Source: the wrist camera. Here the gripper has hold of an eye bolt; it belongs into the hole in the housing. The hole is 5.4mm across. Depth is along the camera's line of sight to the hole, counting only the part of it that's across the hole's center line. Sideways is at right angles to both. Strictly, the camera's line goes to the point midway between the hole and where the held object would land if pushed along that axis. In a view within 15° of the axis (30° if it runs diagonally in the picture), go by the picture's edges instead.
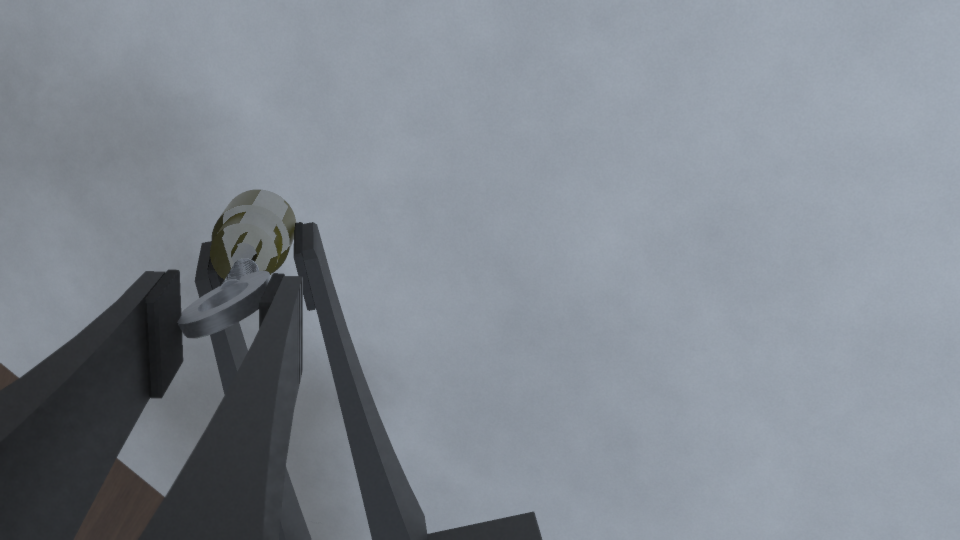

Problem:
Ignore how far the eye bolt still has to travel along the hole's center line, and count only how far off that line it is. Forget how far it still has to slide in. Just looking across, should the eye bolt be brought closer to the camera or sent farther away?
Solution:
farther away
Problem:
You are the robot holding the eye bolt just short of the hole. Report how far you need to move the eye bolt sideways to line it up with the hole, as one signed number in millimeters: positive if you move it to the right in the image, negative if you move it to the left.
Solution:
-1.7 mm
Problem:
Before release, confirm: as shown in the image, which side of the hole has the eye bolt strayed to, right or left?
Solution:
Right
